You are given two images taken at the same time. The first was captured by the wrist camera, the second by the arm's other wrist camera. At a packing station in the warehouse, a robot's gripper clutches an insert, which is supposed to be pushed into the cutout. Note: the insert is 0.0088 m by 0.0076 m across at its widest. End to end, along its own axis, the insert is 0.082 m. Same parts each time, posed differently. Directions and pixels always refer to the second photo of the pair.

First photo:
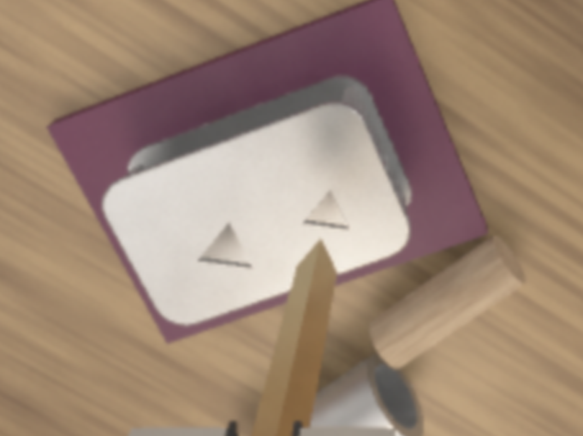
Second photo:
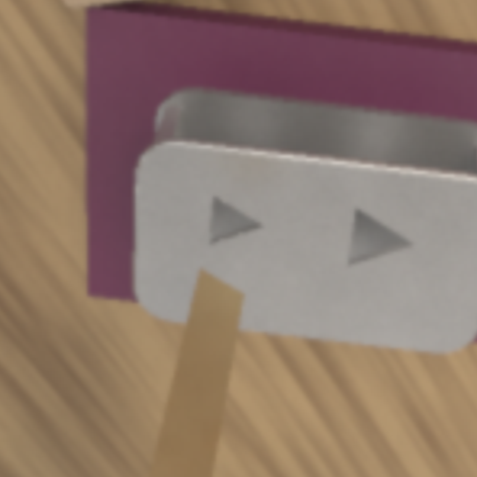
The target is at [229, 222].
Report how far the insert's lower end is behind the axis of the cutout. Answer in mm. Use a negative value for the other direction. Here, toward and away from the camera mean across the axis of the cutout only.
0
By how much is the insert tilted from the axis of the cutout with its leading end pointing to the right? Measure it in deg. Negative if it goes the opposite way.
-0.2
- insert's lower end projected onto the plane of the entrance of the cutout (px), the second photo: [229, 221]

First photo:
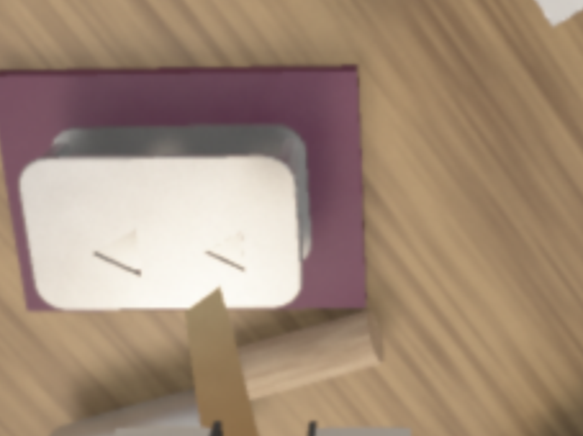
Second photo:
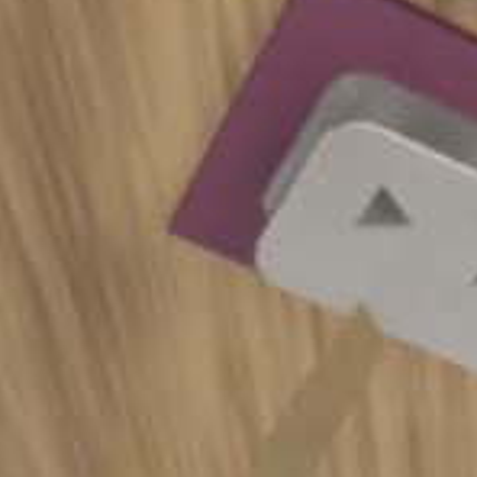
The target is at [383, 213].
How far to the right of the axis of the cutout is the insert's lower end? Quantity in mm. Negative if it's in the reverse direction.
-3
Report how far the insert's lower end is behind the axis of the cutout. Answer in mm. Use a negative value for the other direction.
2
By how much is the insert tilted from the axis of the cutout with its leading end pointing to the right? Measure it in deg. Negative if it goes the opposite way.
21.2
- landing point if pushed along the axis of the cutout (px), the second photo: [365, 222]

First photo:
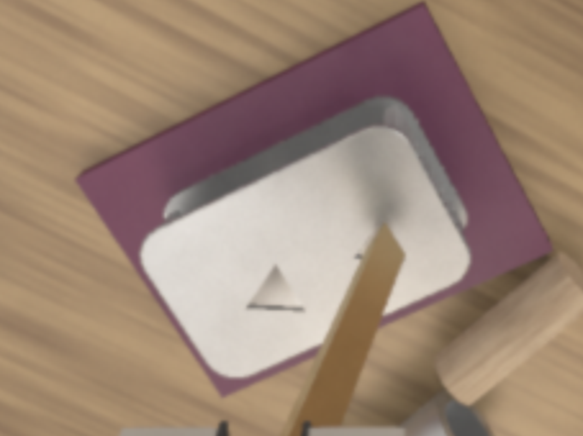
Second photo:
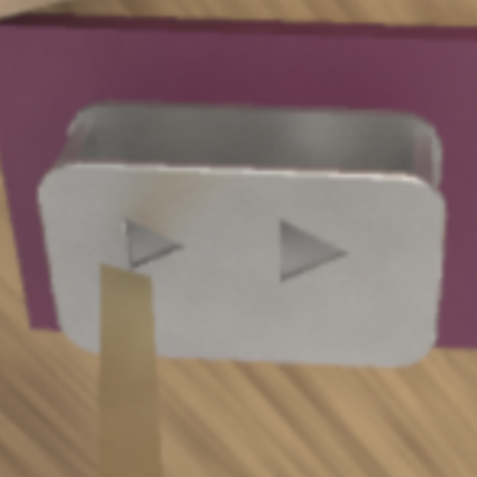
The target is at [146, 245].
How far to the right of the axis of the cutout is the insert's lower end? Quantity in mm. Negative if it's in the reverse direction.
-2
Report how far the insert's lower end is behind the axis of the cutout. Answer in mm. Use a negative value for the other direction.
4
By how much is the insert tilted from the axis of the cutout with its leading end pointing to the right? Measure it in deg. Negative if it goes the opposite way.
-12.9
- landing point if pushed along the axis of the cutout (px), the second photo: [127, 259]

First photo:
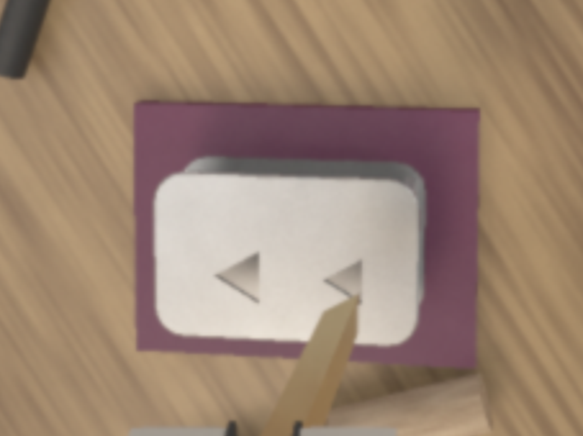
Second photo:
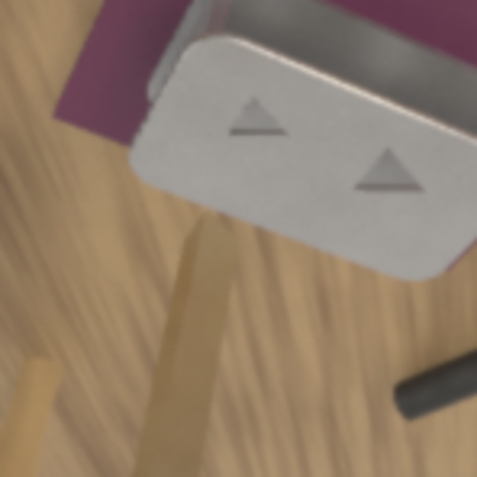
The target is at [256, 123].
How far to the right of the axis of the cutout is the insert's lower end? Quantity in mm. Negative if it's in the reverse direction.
-4
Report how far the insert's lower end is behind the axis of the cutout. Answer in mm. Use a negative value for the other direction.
1
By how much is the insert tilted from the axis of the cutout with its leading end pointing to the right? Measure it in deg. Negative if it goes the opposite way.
0.0
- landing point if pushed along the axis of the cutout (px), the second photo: [231, 123]

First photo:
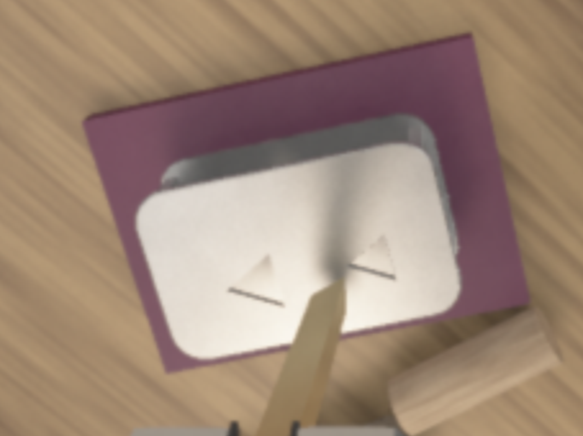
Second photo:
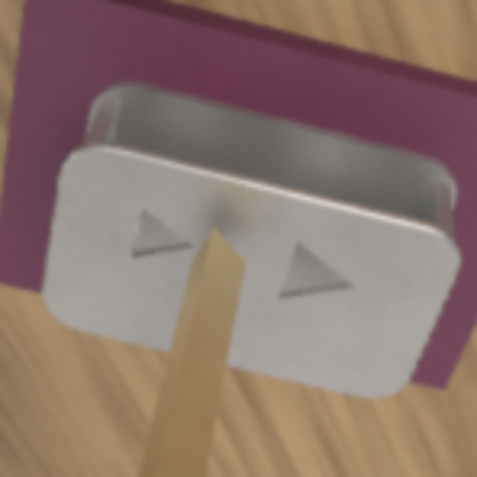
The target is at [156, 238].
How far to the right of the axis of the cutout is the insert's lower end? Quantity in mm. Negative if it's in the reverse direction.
10
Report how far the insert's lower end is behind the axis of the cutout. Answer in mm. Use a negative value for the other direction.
-4
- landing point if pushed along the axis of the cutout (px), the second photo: [220, 234]

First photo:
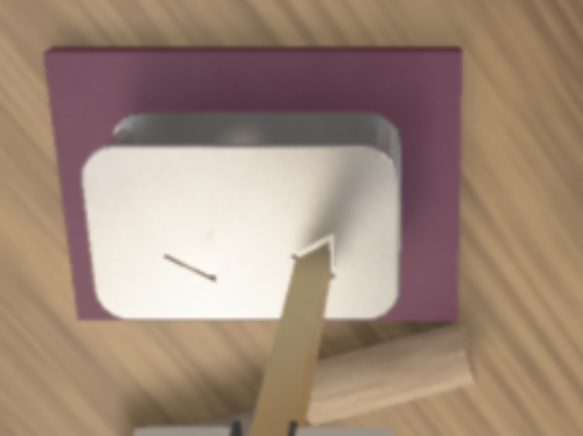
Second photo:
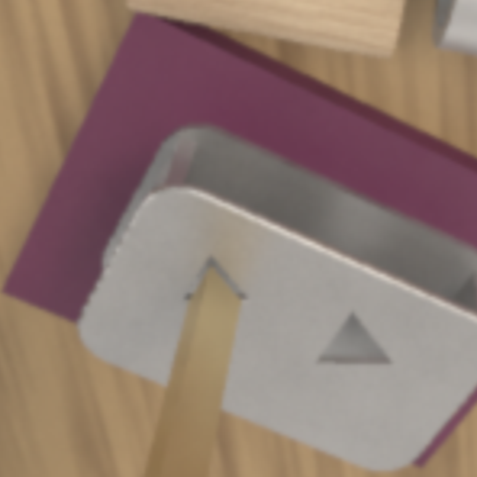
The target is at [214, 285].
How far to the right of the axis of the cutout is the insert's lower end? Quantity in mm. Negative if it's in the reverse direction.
0
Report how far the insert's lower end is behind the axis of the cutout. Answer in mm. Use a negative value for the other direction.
0
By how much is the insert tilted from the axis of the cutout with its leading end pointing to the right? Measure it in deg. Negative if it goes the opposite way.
0.0
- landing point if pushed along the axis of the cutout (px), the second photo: [214, 285]
